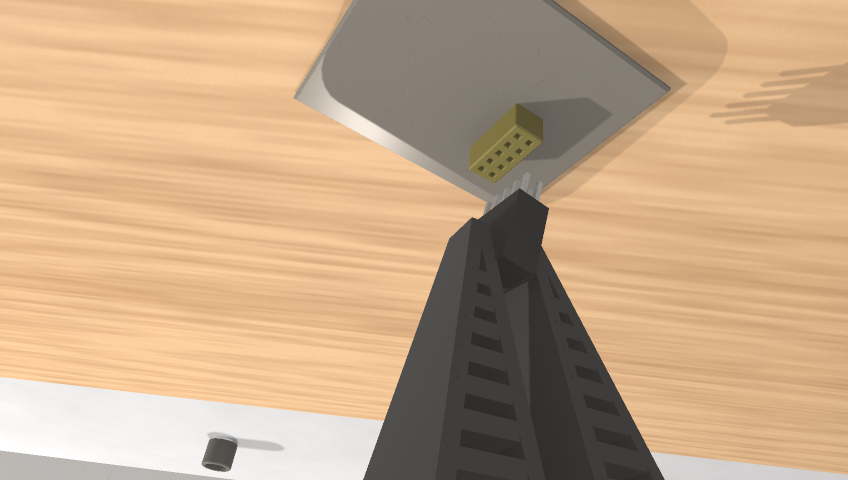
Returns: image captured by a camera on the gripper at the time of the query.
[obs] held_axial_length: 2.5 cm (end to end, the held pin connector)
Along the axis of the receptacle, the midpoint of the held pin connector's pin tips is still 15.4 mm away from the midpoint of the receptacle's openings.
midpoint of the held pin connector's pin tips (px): (513, 193)
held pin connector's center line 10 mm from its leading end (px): (504, 226)
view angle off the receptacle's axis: 44.0°
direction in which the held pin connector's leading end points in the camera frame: [0.28, -0.76, 0.59]
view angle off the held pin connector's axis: 47.4°
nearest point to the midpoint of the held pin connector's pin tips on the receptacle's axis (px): (503, 203)
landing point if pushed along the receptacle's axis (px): (514, 146)

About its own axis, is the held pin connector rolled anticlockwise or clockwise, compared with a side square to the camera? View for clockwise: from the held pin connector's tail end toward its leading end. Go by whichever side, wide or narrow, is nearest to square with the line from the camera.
clockwise

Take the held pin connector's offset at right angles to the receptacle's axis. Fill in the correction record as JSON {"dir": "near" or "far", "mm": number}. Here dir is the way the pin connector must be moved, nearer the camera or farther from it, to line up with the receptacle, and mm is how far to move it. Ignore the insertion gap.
{"dir": "far", "mm": 3}

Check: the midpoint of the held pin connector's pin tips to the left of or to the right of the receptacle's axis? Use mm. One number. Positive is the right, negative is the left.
2

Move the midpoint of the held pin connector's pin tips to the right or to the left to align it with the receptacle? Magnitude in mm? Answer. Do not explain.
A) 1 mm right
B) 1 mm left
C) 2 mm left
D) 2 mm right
C

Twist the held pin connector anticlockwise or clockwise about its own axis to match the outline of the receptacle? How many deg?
1.5° clockwise

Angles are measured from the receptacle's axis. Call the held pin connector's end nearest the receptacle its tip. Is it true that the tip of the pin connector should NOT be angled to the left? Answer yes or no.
no

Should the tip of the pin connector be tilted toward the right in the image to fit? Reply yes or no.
no

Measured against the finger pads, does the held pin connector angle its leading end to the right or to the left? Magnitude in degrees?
13.4° right
